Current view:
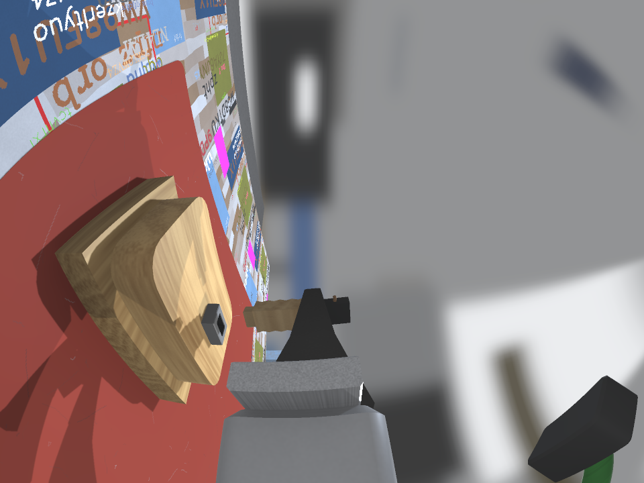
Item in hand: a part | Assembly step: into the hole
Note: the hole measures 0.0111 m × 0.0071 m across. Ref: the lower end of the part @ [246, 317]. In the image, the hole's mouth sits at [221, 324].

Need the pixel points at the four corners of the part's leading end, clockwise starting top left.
[245, 306], [249, 321], [246, 327], [242, 312]
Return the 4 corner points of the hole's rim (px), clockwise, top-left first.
[219, 312], [224, 326], [222, 336], [216, 323]
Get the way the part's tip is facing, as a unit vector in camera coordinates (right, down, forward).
[-1.00, 0.09, 0.00]
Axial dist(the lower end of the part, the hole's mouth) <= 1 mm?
no
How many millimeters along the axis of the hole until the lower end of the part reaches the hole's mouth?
13.5 mm
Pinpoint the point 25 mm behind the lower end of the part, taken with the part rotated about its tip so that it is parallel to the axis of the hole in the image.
[293, 317]
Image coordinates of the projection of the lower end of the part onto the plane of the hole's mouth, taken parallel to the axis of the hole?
[221, 316]
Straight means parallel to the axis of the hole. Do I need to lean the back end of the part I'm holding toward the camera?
No.
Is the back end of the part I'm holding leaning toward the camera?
Yes.
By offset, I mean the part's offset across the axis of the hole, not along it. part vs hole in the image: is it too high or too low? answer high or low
high
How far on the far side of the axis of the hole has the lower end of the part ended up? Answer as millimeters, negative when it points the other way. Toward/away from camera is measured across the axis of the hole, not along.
1.2
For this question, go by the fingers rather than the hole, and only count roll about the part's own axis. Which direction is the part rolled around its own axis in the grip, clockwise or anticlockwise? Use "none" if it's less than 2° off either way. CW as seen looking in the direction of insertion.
clockwise
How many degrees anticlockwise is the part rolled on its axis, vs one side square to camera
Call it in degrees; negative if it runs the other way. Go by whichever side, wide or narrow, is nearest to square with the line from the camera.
32
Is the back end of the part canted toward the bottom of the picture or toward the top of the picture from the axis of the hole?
up
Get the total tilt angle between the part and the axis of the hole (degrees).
6°
